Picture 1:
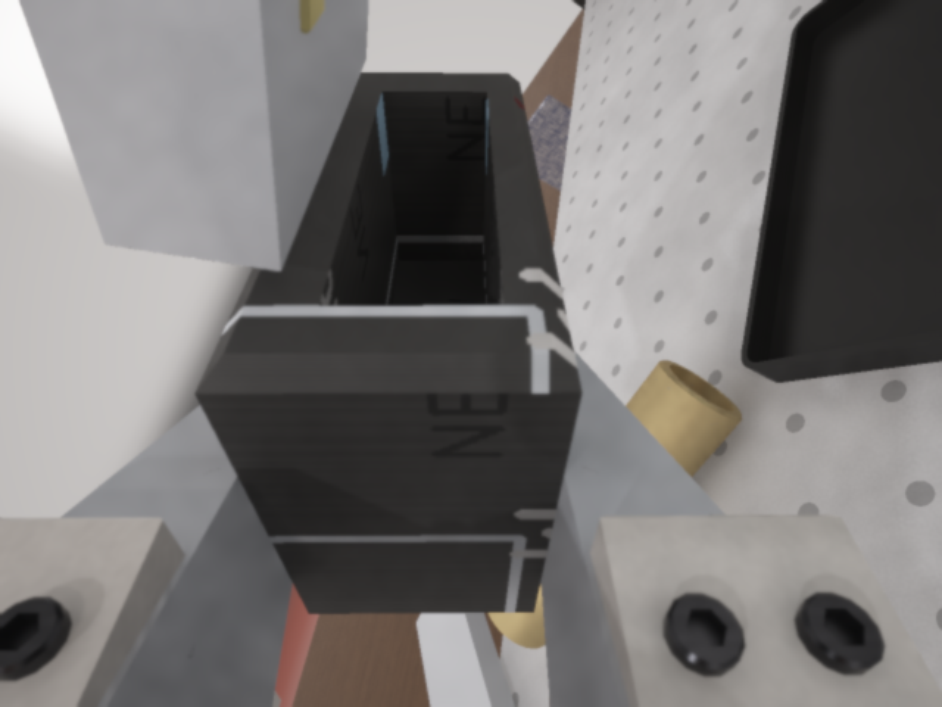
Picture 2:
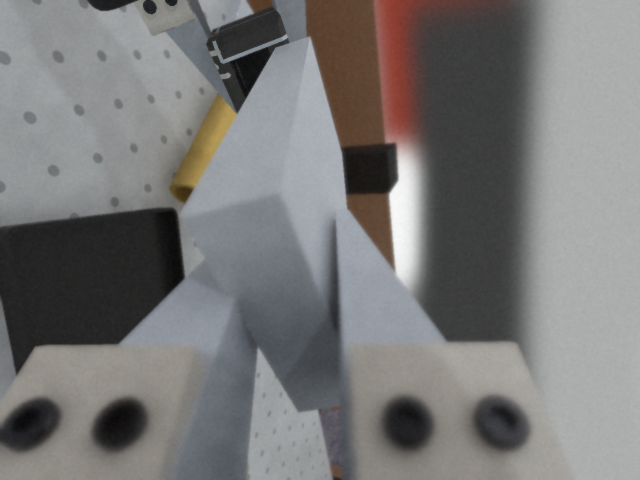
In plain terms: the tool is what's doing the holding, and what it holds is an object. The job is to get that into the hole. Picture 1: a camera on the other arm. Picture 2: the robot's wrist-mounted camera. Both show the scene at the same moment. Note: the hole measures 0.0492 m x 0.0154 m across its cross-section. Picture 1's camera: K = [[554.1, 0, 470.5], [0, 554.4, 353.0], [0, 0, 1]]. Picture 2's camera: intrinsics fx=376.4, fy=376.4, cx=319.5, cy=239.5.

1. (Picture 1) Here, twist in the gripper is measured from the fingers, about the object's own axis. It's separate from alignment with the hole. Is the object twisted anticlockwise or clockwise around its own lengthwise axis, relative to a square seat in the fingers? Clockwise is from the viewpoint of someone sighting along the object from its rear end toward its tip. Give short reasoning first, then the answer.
Across its tip, its midline runs from [208, 116] to [335, 139]
Square in the fingers, that would run from [216, 109] to [329, 146]
So it's rolled about 15° anticlockwise
So: Anticlockwise

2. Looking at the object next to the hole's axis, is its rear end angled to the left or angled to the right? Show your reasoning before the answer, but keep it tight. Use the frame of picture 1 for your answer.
Tip at [272, 128]
10 mm back along its center line: [265, 27]
If it were straight, that would be at [247, 23]
The difference has a component of 17.9 px to the right
At about 10.83 px/mm, that's 17.9 / 10.83 = 1.7 mm
Its rear end leans asin(1.7 / 10) = 10° that way, so its tip points to the left
So: Right

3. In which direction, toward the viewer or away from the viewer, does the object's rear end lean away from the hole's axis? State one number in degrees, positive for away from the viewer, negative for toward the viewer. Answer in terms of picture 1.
-4

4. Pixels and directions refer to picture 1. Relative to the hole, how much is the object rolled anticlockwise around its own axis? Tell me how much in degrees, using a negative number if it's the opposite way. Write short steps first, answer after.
Across its tip, its midline runs from [208, 116] to [335, 139]
Matched to the hole, that would run from [208, 116] to [335, 138]
So it's rolled about 1° clockwise
So: -1

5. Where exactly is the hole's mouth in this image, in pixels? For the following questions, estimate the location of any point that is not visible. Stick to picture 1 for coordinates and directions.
[426, 169]

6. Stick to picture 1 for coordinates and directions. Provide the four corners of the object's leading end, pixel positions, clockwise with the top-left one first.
[267, 41], [366, 61], [281, 273], [105, 247]

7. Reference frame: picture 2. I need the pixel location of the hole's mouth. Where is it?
[272, 115]

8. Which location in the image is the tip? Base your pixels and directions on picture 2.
[311, 104]

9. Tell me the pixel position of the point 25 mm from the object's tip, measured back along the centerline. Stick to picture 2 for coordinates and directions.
[309, 126]

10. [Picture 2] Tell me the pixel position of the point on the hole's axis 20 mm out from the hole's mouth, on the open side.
[276, 132]

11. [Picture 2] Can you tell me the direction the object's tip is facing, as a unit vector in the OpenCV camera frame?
[0.01, -0.59, 0.81]

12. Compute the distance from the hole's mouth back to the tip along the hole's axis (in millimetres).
4.8

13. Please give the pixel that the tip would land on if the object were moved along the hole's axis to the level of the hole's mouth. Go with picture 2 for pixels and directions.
[309, 101]

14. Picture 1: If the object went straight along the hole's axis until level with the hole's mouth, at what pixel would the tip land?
[283, 169]
